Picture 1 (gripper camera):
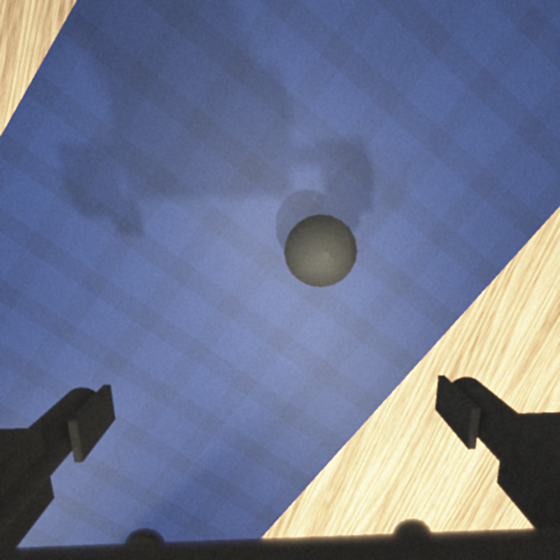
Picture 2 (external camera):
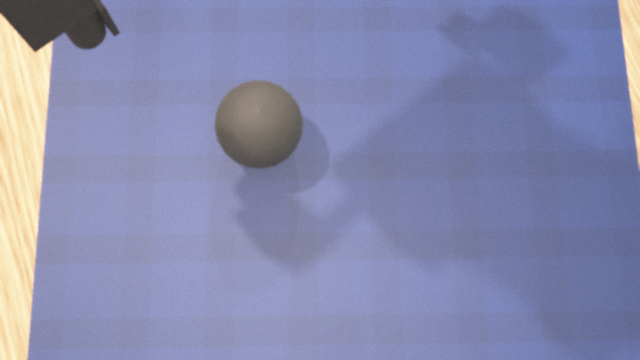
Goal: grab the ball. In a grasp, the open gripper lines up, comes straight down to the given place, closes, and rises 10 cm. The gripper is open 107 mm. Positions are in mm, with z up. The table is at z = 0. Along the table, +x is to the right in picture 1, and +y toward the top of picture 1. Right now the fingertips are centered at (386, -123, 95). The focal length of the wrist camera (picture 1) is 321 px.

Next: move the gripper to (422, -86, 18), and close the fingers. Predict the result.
It's held firmly, and lifts cleanly.
